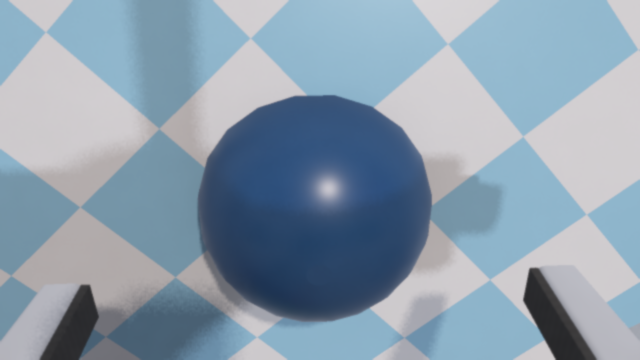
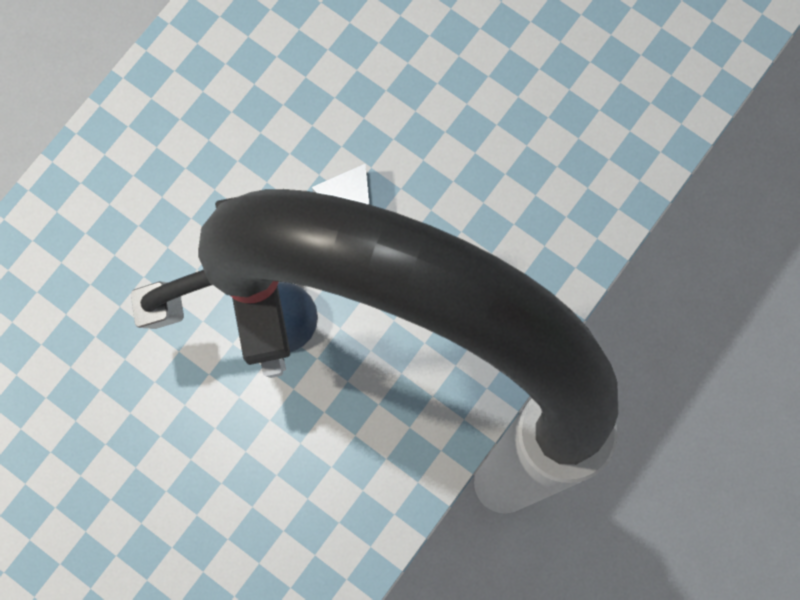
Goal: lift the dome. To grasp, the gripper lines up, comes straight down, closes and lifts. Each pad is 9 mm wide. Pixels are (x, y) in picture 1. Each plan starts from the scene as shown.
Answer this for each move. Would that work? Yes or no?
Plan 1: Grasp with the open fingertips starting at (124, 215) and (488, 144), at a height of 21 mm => No
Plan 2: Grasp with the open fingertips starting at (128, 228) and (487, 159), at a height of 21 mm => No
